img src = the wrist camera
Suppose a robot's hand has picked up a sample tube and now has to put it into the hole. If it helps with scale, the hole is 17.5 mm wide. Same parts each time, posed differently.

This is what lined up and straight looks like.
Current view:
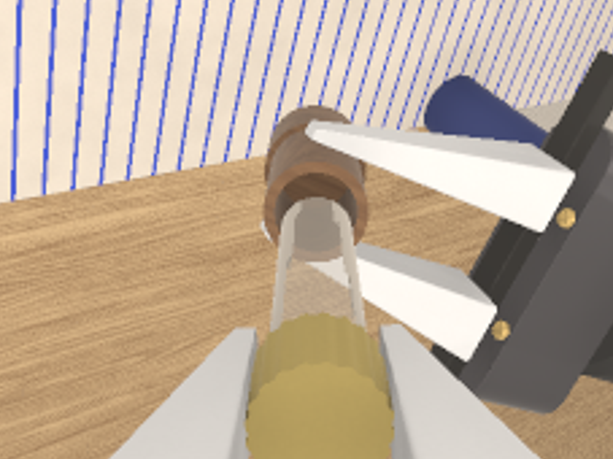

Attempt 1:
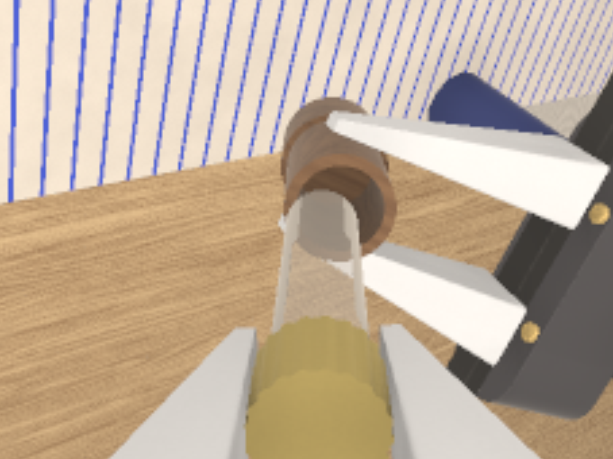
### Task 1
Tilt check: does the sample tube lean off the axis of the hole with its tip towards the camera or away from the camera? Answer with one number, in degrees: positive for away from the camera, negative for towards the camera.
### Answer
-2
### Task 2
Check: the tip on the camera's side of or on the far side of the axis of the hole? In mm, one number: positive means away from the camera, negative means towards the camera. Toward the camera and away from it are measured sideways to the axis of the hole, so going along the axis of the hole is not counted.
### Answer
2
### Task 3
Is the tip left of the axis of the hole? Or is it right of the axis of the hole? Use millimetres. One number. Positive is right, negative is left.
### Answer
-4
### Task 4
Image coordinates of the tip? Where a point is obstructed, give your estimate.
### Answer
(321, 222)
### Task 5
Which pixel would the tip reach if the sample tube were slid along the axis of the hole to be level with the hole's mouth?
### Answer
(321, 221)
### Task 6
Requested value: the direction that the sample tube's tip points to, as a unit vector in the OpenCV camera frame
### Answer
[-0.02, -0.33, 0.94]

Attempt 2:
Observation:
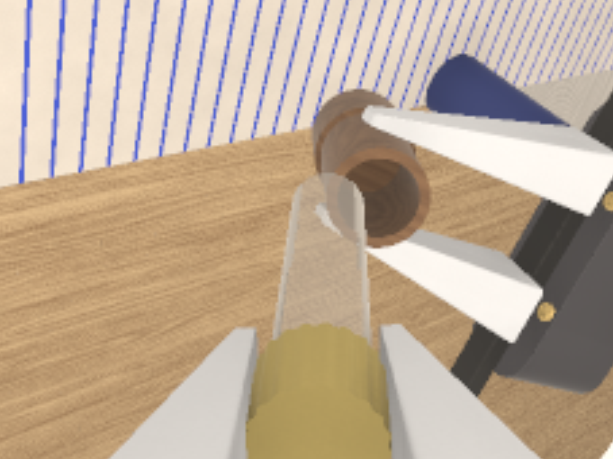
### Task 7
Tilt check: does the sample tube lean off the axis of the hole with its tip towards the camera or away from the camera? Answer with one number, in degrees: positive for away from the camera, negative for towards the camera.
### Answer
-4
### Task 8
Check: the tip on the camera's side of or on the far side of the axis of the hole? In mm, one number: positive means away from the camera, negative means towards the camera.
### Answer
-5
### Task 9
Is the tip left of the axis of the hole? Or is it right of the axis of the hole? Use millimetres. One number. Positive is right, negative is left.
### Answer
-10
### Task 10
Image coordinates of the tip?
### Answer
(328, 204)
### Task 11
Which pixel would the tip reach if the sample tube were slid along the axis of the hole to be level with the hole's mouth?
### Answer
(325, 186)
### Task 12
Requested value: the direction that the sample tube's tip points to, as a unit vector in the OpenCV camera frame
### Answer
[0.00, -0.40, 0.92]

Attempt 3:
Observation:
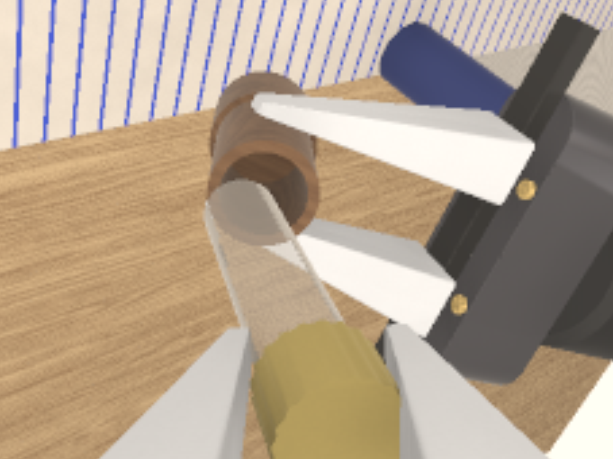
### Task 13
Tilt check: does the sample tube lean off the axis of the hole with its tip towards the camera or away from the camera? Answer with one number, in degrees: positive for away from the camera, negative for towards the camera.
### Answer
0
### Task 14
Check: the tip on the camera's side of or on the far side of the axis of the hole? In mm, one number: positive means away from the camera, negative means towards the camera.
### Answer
2
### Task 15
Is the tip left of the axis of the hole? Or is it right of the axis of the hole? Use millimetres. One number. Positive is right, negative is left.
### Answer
-5
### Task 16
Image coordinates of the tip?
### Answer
(239, 212)
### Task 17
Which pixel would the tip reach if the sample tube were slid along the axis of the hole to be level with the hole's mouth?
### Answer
(240, 204)
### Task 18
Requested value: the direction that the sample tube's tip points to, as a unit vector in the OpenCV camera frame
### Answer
[-0.28, -0.37, 0.89]

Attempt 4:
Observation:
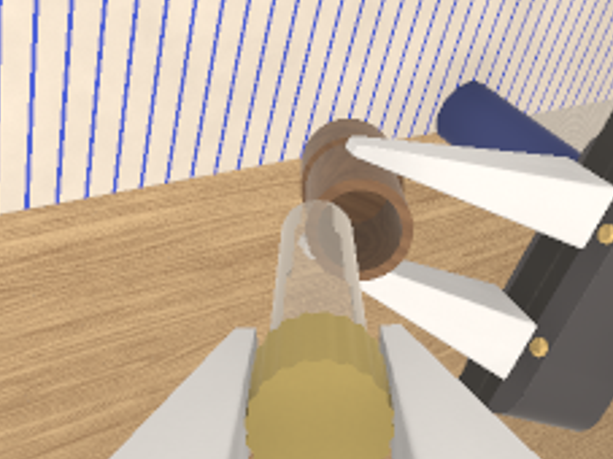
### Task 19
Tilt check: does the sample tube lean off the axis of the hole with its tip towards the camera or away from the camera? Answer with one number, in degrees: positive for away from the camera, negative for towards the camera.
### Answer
1
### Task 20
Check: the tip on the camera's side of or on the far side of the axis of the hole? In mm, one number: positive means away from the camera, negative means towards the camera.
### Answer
-3
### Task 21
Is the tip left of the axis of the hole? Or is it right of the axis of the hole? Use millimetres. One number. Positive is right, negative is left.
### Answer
-9
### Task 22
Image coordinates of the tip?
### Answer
(317, 232)
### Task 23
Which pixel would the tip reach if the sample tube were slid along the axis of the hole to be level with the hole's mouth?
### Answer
(316, 223)
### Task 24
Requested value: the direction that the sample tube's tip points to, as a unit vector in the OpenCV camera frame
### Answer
[-0.04, -0.29, 0.96]

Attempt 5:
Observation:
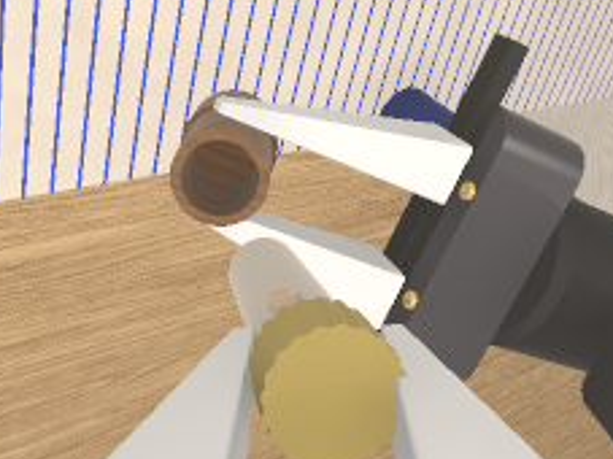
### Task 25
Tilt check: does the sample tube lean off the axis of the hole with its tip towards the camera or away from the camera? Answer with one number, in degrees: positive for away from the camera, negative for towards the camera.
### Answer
9
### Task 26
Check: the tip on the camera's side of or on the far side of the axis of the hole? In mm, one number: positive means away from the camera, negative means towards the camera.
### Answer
11
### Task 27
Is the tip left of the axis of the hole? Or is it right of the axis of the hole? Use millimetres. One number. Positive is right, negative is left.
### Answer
12
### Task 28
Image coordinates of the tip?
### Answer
(263, 271)
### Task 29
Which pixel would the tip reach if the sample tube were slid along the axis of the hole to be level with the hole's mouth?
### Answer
(266, 232)
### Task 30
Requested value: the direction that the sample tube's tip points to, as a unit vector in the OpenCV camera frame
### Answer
[-0.21, -0.13, 0.97]

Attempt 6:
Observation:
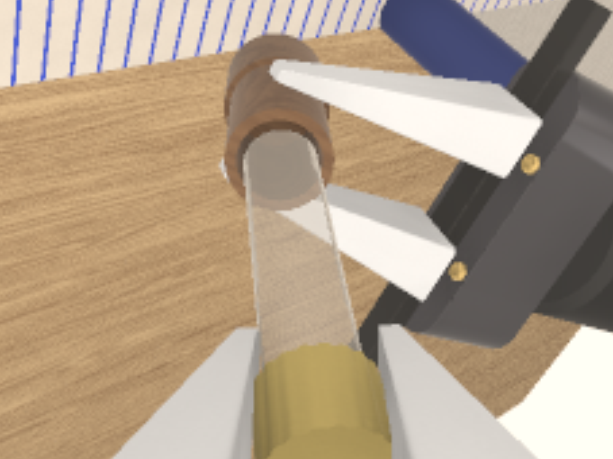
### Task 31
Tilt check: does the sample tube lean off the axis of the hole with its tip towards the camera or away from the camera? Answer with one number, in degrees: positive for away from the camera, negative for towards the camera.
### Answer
-9
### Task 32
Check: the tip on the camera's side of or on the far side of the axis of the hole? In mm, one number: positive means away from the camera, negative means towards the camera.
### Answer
-4
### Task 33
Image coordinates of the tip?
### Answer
(280, 160)
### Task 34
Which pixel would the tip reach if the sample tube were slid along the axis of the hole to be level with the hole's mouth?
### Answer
(279, 140)
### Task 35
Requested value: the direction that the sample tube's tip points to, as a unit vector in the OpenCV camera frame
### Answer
[-0.15, -0.56, 0.81]

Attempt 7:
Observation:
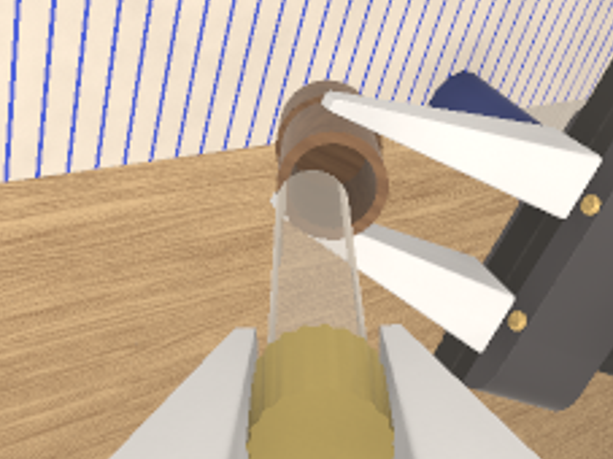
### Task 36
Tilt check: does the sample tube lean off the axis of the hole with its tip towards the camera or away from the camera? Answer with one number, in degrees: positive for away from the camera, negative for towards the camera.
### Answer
-7
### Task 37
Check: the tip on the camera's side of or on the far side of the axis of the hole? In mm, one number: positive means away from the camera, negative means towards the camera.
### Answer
2
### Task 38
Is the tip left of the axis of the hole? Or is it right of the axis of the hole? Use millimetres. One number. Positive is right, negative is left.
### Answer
-4
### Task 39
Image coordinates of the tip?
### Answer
(312, 201)
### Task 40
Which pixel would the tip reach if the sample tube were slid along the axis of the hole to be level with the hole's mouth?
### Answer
(312, 197)
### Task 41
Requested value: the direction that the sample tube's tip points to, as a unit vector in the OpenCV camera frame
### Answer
[-0.05, -0.41, 0.91]
